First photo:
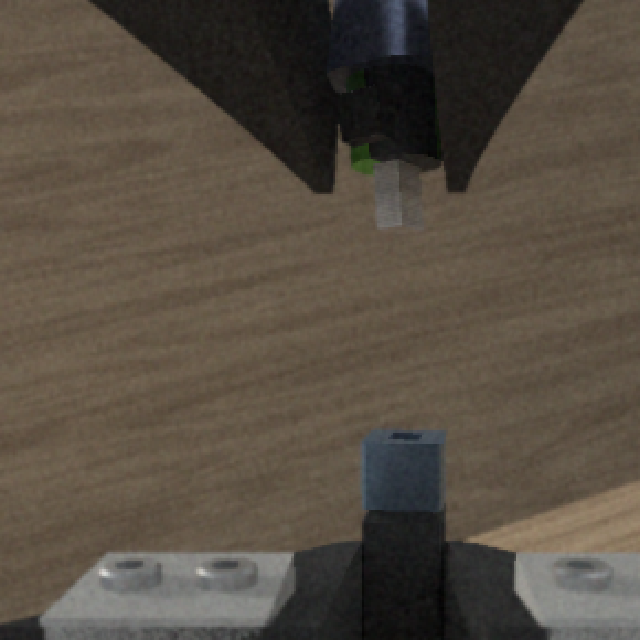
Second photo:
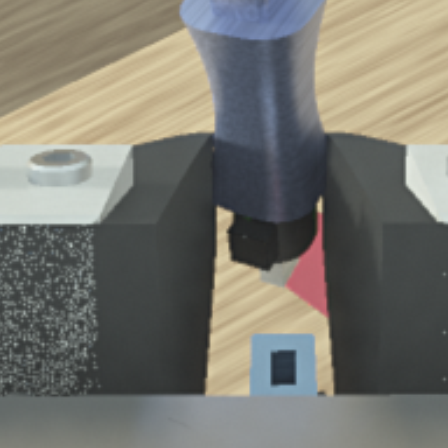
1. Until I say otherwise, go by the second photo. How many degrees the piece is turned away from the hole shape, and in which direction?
24° clockwise

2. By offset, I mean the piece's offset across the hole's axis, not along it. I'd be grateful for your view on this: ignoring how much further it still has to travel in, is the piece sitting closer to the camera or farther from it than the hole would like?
closer

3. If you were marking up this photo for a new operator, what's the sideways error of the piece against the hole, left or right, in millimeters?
Left, 0.6 mm

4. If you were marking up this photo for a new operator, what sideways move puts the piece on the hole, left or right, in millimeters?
Right, 0.6 mm

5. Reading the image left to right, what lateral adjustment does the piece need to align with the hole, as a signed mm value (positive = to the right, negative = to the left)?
+0.6 mm

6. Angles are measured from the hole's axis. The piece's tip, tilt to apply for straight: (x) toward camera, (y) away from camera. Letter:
y

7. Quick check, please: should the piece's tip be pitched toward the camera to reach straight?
No

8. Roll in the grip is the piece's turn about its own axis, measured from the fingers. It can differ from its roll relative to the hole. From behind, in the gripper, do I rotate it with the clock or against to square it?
against

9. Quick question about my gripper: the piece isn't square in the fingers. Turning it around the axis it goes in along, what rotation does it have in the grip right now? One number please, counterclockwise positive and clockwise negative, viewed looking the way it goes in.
-24°

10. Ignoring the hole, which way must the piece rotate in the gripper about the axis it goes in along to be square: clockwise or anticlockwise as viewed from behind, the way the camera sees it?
anticlockwise

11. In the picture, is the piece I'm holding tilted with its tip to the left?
No

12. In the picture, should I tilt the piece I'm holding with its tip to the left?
Yes
